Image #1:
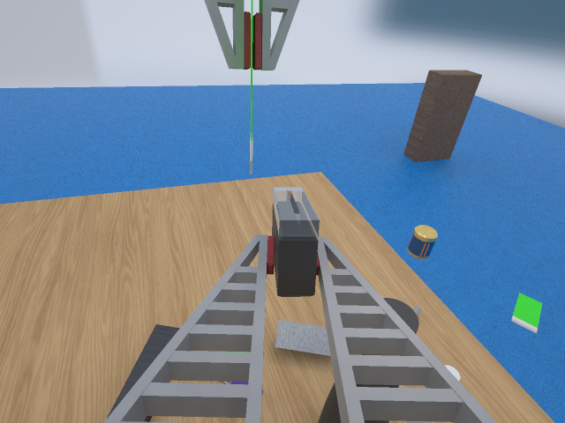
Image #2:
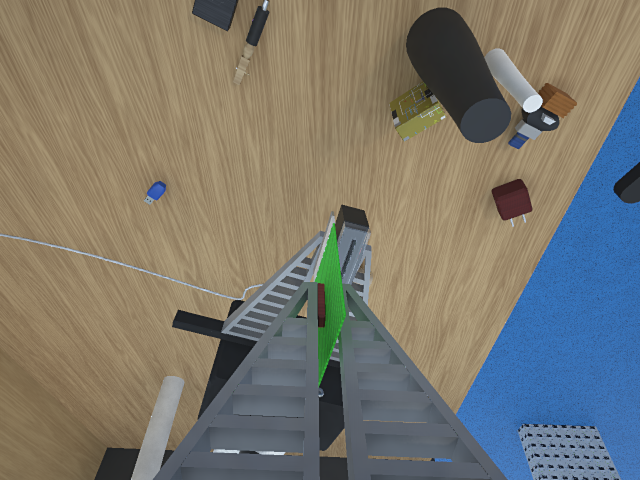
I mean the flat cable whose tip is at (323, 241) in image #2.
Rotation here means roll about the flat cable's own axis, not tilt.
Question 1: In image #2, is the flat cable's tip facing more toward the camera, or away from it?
Away
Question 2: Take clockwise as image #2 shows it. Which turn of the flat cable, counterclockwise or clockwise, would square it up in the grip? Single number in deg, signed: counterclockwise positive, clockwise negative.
12
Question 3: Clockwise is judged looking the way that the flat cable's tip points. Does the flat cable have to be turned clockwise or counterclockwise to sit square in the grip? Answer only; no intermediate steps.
Counterclockwise
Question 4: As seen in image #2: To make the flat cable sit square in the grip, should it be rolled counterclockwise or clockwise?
Counterclockwise
